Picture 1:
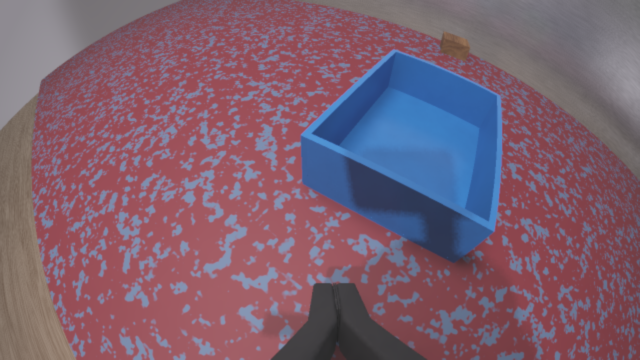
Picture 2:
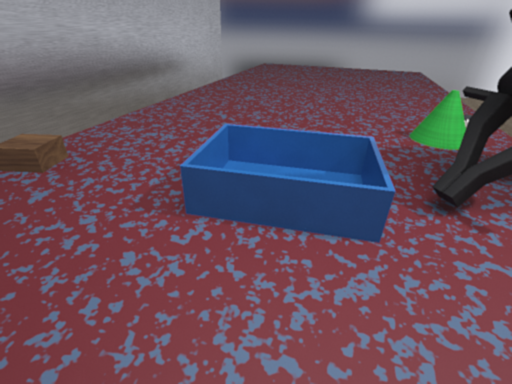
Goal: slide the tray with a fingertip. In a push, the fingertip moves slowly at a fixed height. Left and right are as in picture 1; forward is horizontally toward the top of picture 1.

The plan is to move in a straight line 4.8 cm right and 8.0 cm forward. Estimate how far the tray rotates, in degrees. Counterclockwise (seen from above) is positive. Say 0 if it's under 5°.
0

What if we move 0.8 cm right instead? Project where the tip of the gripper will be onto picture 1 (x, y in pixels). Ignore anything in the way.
(351, 299)

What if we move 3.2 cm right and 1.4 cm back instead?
(401, 325)
